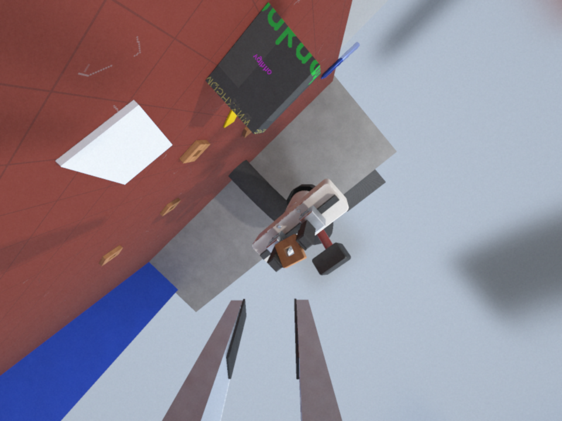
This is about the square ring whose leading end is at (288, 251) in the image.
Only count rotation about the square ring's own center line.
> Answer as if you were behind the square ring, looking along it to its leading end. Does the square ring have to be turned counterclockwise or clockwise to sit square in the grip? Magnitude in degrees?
9° clockwise
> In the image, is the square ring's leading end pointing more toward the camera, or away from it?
Toward
